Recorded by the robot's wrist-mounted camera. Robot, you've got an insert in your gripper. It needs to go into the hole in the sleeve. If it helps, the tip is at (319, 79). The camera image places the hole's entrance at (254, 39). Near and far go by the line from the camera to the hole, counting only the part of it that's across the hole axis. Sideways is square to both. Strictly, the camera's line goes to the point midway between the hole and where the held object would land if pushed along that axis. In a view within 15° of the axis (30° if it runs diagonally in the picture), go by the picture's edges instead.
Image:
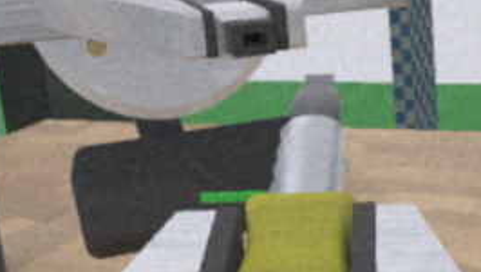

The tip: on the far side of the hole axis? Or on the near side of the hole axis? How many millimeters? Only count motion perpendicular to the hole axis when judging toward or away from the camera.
Near side, 2.1 mm

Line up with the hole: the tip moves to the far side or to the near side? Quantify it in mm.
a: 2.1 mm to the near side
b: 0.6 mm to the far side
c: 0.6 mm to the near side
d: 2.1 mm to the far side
d

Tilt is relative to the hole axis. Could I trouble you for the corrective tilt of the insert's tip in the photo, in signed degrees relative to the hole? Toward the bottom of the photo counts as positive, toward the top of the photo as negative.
+17°

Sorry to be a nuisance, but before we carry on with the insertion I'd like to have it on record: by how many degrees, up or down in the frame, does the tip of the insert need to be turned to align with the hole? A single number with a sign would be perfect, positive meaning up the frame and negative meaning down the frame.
-17°

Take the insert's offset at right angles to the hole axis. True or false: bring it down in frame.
False

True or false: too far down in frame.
True

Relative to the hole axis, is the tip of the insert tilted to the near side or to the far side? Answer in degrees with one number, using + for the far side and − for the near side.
13

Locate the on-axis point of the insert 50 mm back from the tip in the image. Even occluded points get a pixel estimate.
(301, 233)

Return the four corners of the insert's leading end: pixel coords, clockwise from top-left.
(307, 74), (331, 73), (332, 84), (307, 85)

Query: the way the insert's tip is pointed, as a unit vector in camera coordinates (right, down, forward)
[-0.05, -0.47, 0.88]

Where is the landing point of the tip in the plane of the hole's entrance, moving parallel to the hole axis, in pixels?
(241, 40)
